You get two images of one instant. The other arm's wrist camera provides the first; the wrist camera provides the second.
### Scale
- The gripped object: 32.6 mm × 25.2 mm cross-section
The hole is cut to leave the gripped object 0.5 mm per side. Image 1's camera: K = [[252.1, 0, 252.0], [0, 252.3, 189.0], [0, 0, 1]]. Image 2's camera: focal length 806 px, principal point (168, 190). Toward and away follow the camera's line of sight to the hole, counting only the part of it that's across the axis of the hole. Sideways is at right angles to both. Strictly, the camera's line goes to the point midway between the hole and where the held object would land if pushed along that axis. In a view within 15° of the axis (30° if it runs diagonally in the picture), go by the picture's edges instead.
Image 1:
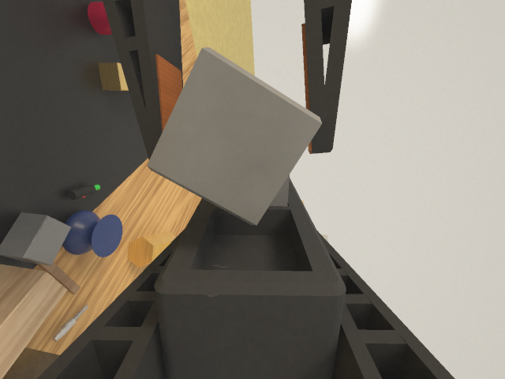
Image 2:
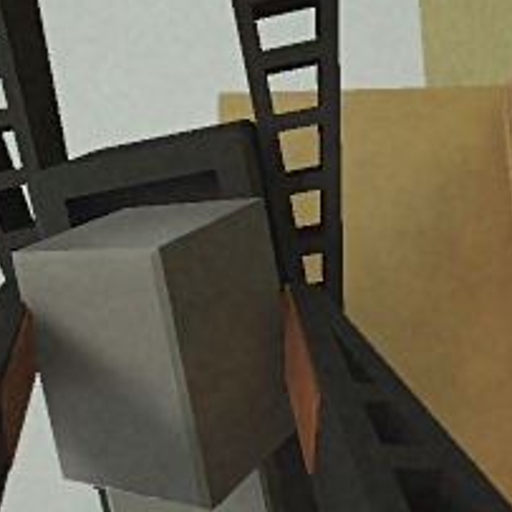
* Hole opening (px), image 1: (251, 232)
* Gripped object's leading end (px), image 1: (214, 179)
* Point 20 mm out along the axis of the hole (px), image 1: (252, 161)
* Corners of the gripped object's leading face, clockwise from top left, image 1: (150, 170), (189, 149), (253, 185), (251, 224)
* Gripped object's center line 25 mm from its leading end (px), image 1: (262, 93)
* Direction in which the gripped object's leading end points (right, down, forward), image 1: [-0.50, 0.83, 0.25]
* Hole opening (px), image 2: (159, 281)
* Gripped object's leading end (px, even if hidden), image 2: (213, 307)
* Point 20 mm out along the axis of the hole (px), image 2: (139, 315)
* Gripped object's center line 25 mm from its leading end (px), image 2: (105, 375)
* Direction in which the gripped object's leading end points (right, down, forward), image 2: [0.59, -0.23, 0.78]
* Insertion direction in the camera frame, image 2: [0.13, -0.13, 0.98]
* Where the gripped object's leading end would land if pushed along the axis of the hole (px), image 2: (220, 283)
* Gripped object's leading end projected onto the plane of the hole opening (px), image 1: (216, 228)
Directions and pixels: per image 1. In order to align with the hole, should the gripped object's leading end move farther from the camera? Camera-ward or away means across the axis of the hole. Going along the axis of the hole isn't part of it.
No
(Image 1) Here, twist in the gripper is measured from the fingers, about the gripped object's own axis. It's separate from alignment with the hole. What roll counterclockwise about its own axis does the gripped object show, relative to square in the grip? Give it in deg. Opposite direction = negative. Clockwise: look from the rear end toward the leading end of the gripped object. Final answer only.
15.1
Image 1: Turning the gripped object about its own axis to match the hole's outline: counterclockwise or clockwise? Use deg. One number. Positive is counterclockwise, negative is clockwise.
1.4
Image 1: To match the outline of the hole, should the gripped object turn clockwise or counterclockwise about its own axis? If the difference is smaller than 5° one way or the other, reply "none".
none
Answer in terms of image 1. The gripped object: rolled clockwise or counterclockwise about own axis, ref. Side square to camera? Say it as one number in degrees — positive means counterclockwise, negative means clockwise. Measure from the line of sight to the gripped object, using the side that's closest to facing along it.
-1.2
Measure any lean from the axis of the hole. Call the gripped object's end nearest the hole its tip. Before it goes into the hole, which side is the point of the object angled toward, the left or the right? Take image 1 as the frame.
It's angled toward the left.
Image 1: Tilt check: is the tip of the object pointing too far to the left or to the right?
left
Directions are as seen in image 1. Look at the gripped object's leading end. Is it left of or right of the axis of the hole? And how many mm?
Left, 9.9 mm
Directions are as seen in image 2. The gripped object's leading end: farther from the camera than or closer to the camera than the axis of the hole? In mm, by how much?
Closer, 4.1 mm
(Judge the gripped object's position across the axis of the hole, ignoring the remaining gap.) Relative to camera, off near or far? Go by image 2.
Near
